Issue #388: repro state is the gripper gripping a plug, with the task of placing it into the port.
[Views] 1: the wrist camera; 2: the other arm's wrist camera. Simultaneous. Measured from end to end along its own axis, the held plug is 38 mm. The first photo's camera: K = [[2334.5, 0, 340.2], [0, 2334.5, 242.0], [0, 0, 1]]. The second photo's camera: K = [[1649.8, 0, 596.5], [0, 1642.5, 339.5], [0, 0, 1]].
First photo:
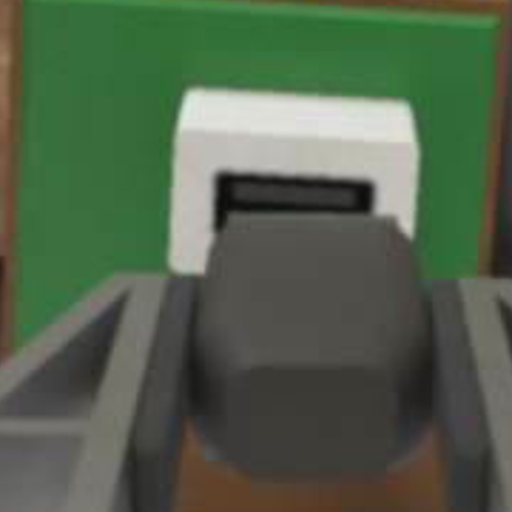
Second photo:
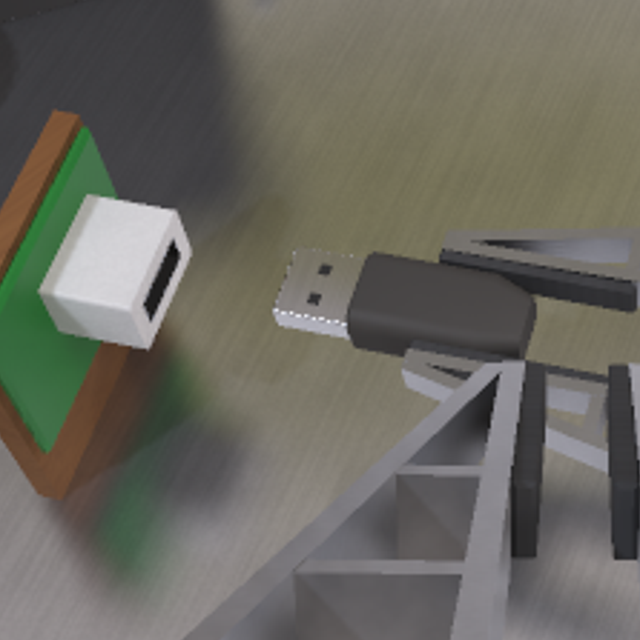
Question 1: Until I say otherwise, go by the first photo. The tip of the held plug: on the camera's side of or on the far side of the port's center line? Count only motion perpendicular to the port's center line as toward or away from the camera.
Camera's side
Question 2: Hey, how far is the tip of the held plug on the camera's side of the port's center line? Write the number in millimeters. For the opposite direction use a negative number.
+3.2
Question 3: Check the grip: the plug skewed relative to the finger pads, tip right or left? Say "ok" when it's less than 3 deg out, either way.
ok
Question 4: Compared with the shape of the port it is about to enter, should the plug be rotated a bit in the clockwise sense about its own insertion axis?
Yes
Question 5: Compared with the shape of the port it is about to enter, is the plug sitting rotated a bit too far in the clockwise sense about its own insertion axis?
No
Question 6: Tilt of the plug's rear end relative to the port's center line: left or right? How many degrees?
0 deg
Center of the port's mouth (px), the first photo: (293, 208)
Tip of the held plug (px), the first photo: (313, 243)
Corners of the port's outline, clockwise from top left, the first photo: (215, 171), (375, 181), (370, 244), (212, 234)
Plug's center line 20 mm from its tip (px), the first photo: (312, 326)
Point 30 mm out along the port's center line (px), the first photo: (290, 327)
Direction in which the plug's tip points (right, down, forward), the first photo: [-0.01, -0.26, 0.96]
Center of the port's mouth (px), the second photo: (161, 280)
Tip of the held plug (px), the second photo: (287, 285)
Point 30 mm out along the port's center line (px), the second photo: (345, 315)
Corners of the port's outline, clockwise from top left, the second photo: (172, 237), (180, 257), (150, 322), (142, 304)
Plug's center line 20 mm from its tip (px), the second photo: (412, 308)
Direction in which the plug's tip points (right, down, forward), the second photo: [-0.97, -0.18, 0.15]
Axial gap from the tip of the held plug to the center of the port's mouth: 20.6 mm
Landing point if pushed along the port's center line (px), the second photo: (160, 261)
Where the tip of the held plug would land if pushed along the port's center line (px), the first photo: (313, 169)
